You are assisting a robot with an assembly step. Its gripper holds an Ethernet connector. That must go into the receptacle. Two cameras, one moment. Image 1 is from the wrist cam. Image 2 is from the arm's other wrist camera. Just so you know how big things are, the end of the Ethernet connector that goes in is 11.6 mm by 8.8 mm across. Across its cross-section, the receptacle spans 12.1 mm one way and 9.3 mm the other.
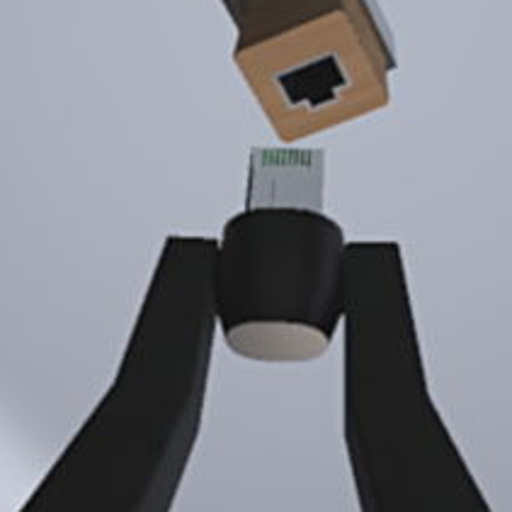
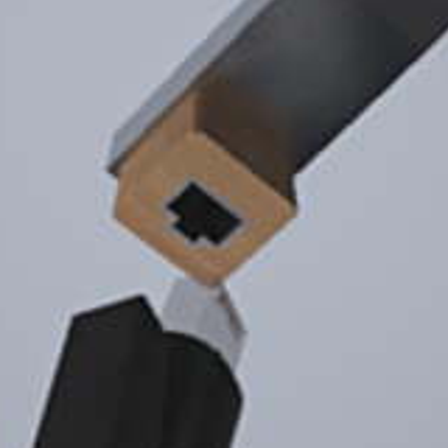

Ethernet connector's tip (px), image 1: [288, 160]
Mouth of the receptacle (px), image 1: [311, 80]
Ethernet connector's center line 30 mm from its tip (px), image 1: [278, 321]
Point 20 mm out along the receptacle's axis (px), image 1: [308, 135]
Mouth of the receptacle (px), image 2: [204, 214]
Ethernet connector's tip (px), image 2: [212, 305]
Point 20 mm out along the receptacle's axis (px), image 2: [202, 280]
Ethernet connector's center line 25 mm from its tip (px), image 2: [164, 434]
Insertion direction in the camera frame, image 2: [0.02, -0.39, 0.92]
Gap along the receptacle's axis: 32.1 mm
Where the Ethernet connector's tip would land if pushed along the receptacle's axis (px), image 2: [214, 194]
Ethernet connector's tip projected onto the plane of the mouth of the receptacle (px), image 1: [296, 66]
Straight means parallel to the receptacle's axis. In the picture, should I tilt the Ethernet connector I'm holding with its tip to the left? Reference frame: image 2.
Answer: Yes
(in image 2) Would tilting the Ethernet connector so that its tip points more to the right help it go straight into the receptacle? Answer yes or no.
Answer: no
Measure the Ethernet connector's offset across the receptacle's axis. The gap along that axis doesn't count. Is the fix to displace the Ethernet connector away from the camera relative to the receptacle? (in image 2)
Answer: Yes
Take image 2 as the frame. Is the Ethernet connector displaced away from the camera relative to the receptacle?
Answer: No
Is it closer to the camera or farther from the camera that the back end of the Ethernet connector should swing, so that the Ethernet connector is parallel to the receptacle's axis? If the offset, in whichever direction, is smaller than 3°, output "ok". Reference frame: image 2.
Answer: Closer
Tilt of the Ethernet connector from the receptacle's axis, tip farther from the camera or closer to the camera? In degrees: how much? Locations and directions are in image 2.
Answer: Closer, 6°
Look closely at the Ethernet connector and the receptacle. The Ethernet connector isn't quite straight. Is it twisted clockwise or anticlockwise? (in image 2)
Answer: clockwise
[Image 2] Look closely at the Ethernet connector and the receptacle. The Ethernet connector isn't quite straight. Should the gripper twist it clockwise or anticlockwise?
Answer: anticlockwise
